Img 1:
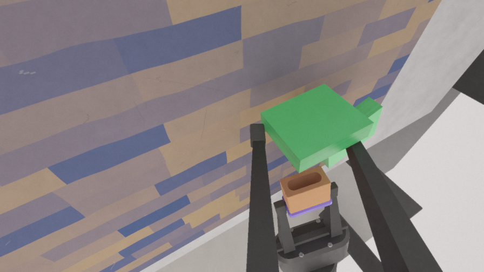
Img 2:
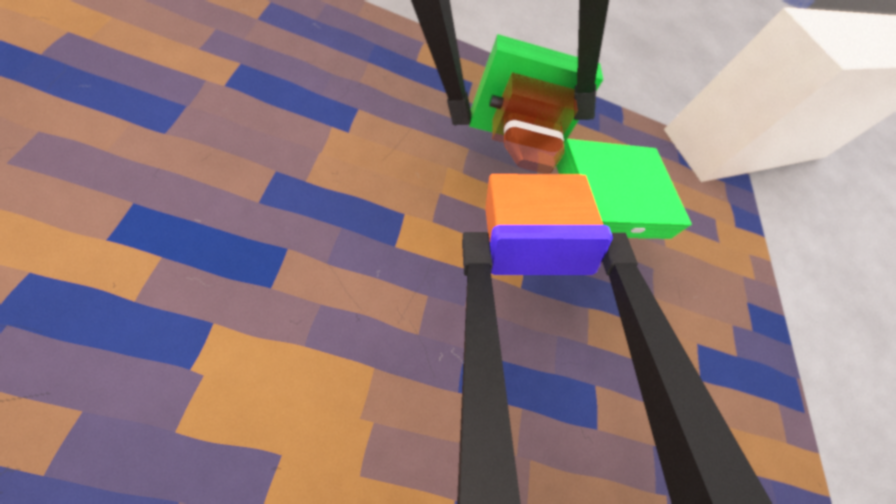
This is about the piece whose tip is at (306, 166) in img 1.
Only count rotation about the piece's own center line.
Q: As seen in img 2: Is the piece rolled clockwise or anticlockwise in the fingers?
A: Clockwise
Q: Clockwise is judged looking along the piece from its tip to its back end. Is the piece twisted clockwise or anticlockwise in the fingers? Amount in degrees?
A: Clockwise, 25.8°
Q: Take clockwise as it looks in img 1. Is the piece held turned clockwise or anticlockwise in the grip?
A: Anticlockwise
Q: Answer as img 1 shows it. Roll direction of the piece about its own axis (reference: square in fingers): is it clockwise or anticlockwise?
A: Anticlockwise
